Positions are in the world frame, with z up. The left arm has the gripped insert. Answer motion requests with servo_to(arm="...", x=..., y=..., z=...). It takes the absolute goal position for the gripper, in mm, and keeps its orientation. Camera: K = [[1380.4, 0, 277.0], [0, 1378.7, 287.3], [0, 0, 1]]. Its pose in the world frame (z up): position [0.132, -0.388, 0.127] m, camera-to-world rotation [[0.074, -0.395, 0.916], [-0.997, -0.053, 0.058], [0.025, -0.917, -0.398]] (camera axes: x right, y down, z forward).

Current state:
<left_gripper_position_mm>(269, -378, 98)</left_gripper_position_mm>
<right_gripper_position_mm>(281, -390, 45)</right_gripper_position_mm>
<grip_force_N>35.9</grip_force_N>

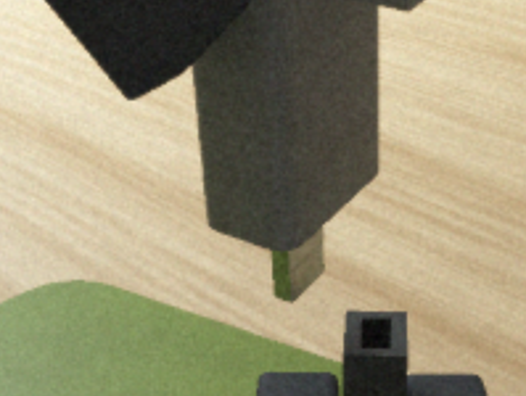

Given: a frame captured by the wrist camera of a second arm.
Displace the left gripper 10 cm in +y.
servo_to(arm="left", x=269, y=-278, z=98)
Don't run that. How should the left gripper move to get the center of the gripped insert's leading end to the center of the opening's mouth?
servo_to(arm="left", x=265, y=-387, z=94)
